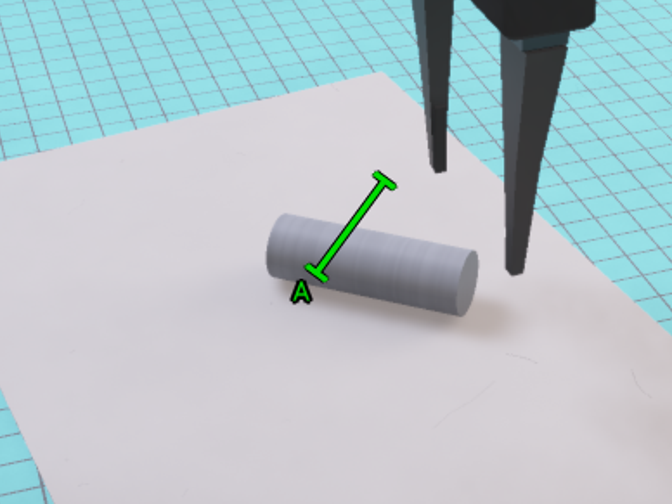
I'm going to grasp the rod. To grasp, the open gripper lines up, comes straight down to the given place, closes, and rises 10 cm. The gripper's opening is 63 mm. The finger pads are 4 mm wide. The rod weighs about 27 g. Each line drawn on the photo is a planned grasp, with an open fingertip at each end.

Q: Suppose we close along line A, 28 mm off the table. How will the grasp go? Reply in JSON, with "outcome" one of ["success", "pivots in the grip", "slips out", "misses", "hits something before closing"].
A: {"outcome": "misses"}
